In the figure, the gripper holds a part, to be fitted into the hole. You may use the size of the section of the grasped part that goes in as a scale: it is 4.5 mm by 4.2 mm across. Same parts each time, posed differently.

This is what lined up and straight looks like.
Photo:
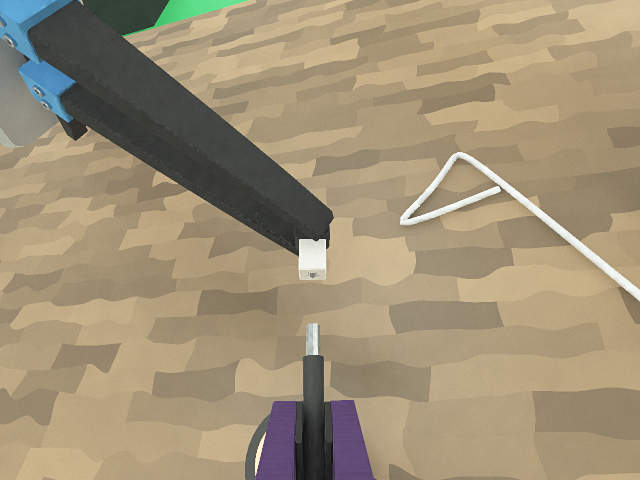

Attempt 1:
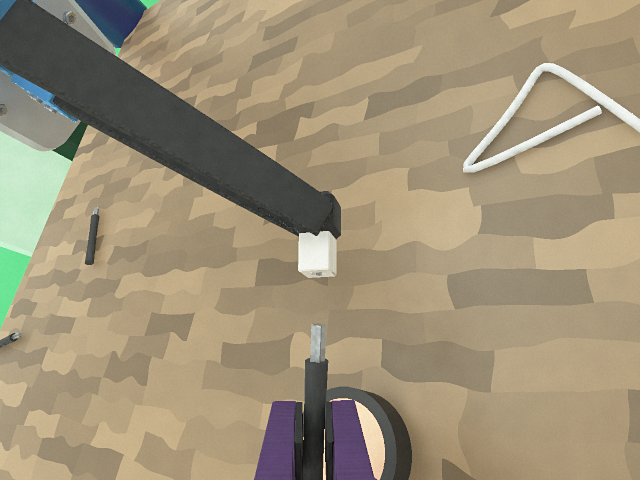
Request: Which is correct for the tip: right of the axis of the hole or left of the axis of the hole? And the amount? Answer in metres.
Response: 0.0002 m right
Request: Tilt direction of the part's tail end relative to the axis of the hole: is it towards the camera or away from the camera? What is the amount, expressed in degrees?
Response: 17.6 degrees away

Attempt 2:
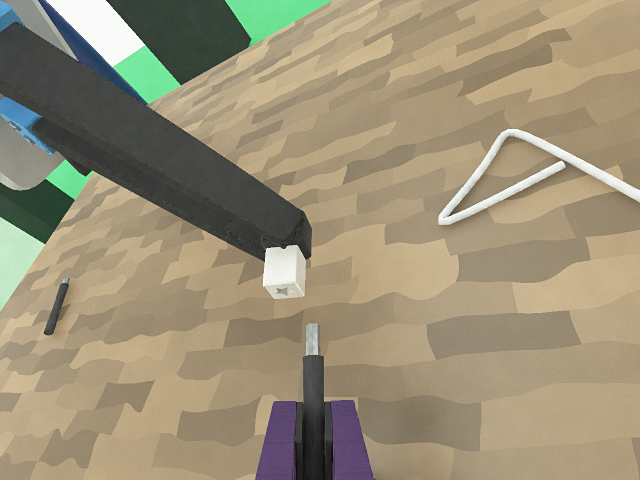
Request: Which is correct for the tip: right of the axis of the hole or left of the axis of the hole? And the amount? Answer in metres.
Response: 0.0089 m right
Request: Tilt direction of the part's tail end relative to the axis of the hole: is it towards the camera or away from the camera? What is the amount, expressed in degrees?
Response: 3.4 degrees away

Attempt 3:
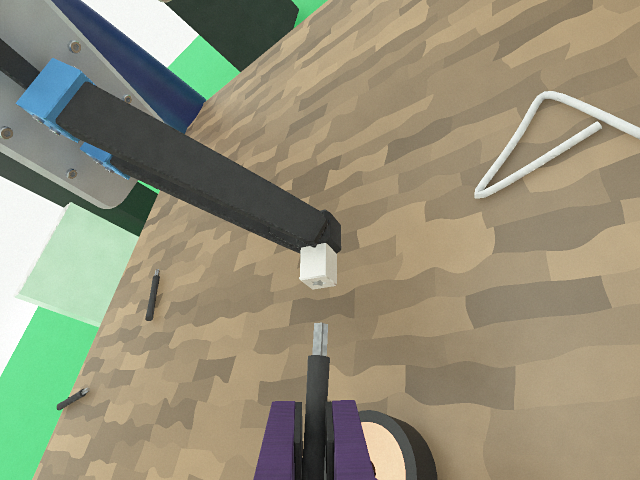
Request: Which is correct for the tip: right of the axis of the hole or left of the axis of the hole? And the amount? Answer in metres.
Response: 0.0008 m right
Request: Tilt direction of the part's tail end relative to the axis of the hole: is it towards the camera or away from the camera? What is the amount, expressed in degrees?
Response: 1.7 degrees away

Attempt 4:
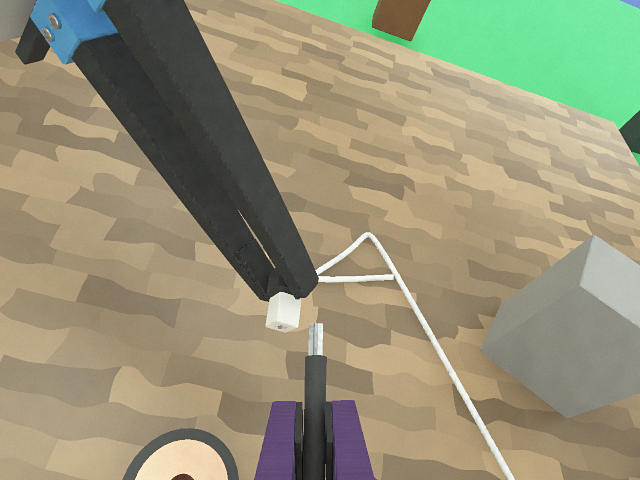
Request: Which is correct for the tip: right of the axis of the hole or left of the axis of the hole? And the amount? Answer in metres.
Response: 0.0117 m right
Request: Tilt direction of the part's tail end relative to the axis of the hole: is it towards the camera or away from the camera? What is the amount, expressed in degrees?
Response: 3.1 degrees away

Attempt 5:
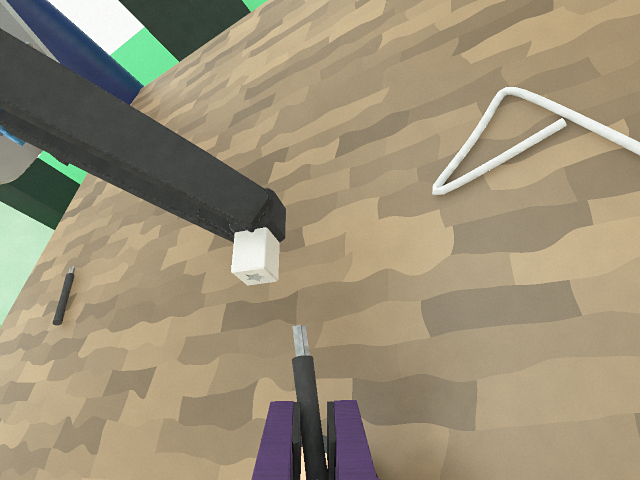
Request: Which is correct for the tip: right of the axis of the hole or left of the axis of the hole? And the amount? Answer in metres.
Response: 0.0127 m right
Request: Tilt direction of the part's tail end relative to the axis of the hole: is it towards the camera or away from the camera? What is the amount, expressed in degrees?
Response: 2.5 degrees towards

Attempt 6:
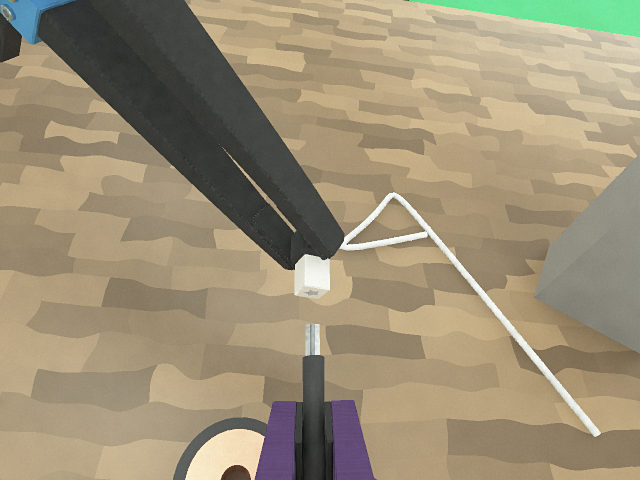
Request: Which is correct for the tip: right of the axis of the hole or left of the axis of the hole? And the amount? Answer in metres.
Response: 0.0002 m right
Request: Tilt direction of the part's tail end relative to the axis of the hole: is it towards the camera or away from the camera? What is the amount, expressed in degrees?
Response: 0.3 degrees away

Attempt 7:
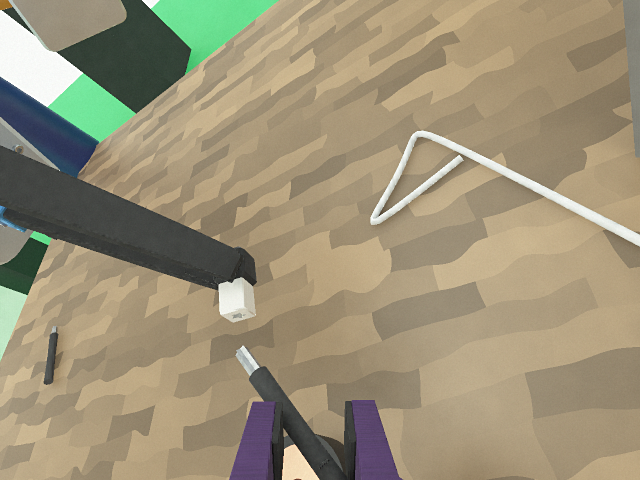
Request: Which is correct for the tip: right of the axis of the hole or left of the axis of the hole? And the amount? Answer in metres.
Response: 0.0001 m left
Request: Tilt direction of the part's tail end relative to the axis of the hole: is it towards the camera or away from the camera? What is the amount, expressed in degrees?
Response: 13.4 degrees towards
